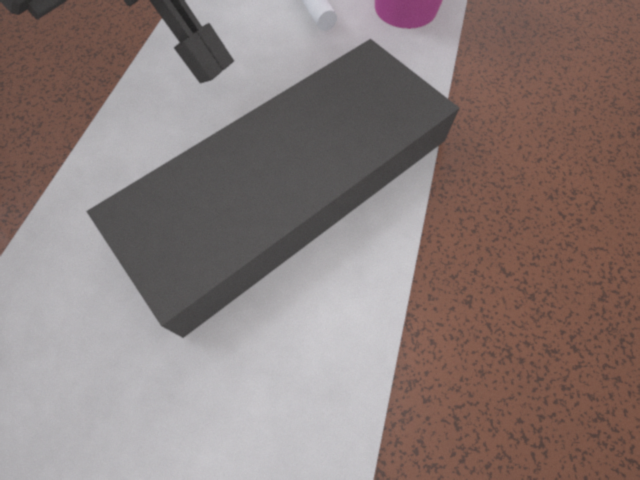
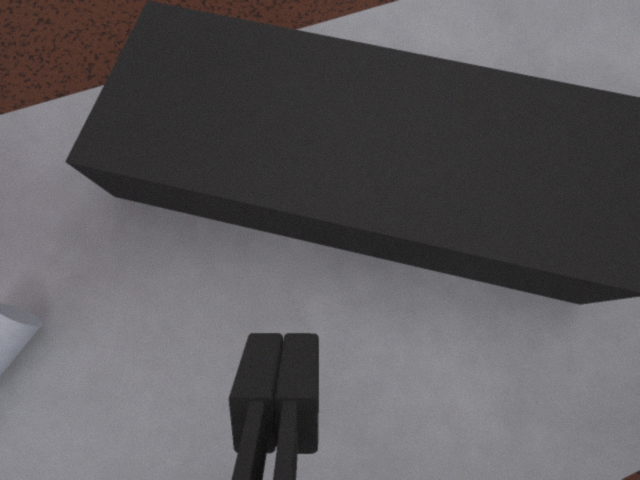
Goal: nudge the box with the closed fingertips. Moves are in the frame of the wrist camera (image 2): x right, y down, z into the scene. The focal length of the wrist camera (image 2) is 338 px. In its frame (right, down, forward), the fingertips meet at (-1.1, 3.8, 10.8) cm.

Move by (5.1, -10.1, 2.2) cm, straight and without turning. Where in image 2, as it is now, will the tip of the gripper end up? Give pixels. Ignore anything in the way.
(423, 75)

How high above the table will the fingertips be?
3.3 cm

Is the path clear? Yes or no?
No
